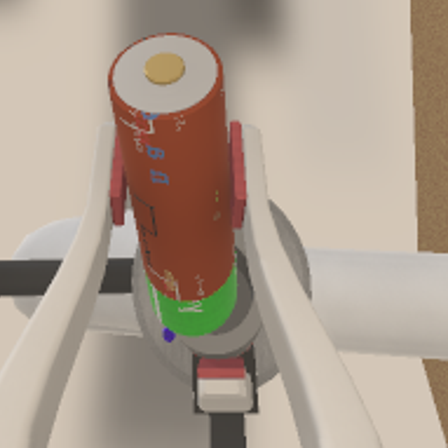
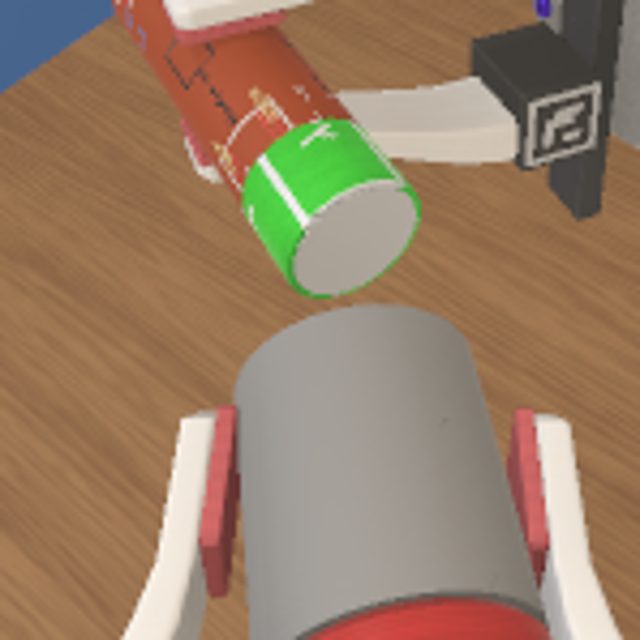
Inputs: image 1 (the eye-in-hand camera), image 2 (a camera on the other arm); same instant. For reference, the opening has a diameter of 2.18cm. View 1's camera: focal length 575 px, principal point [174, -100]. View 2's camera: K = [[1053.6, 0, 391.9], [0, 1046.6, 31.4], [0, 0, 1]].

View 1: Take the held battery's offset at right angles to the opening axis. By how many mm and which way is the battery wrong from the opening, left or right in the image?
4.3 mm left
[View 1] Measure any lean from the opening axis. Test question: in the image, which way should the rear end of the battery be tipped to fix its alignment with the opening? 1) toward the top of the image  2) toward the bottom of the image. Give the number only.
2
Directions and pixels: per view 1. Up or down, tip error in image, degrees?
Down 21°
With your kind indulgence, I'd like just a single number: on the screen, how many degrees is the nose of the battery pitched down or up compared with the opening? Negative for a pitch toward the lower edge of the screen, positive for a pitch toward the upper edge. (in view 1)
-21°
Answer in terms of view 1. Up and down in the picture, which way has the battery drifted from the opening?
Down
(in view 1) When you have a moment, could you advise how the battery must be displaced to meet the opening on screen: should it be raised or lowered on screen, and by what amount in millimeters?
Raised, 3.0 mm
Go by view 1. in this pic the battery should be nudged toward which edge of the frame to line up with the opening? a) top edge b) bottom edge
a
